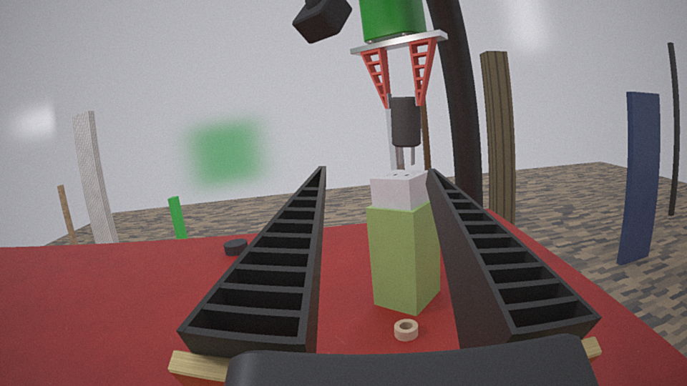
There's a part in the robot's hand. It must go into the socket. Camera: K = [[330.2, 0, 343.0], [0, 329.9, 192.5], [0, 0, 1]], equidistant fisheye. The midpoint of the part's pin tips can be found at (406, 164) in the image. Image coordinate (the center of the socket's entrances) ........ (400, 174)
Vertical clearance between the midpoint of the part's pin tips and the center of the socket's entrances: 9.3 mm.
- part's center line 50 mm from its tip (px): (405, 111)
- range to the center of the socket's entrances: 31.3 cm
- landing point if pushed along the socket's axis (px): (407, 174)
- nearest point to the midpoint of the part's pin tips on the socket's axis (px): (400, 165)
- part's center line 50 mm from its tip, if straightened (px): (402, 111)
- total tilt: 5 degrees
